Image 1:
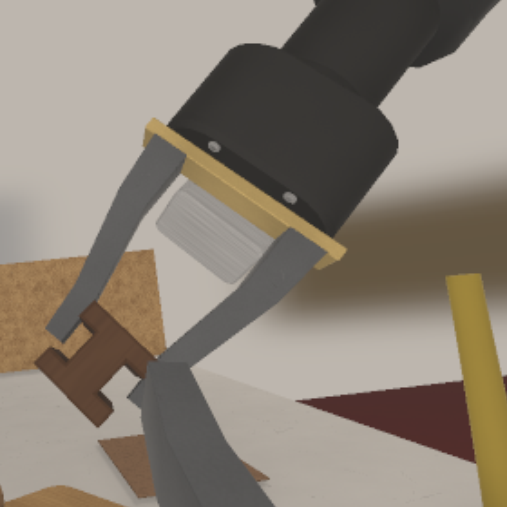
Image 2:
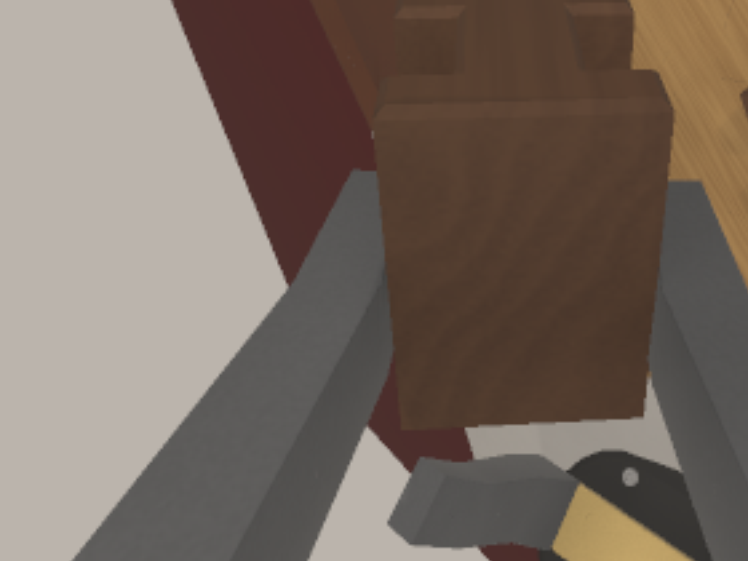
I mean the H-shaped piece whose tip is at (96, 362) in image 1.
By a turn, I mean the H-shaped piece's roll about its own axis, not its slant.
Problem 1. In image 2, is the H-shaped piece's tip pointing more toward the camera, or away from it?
Away
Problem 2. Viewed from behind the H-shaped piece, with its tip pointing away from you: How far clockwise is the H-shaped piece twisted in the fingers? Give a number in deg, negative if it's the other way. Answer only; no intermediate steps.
-5
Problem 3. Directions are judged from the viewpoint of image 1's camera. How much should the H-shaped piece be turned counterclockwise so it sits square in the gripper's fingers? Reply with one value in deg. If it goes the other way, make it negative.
5
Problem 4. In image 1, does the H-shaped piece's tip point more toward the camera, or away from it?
Toward
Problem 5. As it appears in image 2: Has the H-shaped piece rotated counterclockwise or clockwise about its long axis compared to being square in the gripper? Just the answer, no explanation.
Counterclockwise
